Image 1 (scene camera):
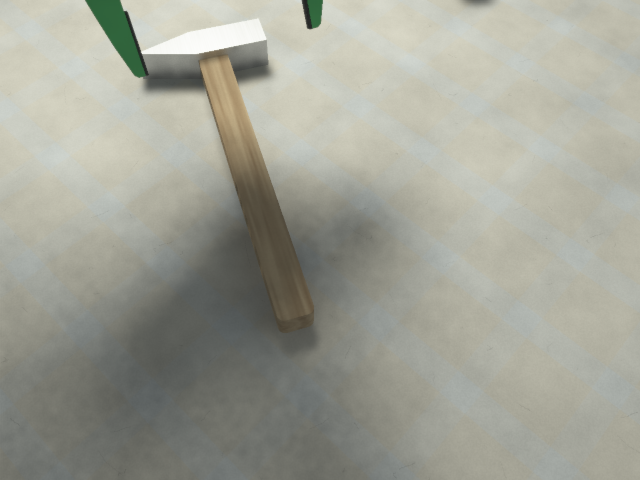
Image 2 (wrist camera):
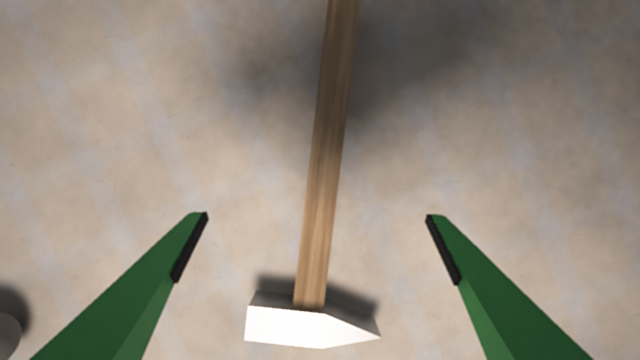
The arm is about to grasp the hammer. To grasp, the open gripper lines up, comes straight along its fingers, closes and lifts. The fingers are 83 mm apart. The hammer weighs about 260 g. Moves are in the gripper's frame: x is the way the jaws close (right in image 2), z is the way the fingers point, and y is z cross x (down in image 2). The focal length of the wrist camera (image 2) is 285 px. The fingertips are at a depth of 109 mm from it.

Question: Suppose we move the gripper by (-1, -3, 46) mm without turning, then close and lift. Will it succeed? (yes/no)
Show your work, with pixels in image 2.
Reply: Open fingertips: (233, 151) and (396, 153)
Their height above the table: 41 mm
Way in: clear.
Between the pads: nothing. They close 28 mm short of it.
Answer: no

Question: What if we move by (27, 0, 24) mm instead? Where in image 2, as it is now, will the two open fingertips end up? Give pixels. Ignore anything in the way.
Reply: (285, 181) and (468, 183)

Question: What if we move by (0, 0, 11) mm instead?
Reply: (217, 197) and (416, 199)

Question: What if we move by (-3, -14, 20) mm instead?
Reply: (209, 158) and (409, 161)
